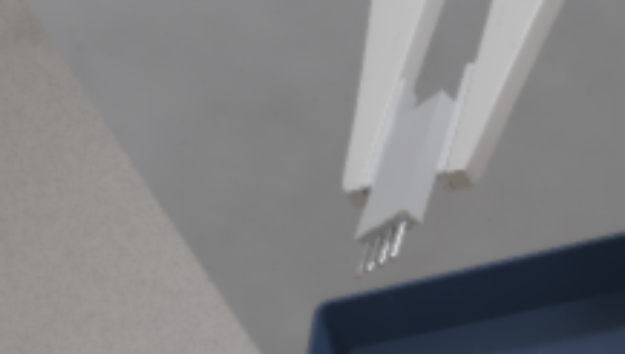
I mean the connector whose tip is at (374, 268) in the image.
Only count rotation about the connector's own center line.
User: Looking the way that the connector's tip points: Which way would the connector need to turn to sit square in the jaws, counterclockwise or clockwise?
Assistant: counterclockwise
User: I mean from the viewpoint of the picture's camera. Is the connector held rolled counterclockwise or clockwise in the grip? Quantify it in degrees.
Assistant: 22° counterclockwise
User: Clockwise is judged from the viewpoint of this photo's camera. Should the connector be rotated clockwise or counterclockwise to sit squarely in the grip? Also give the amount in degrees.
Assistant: 22° clockwise
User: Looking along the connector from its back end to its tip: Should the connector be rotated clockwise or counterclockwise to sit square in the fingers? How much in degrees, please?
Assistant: 22° counterclockwise
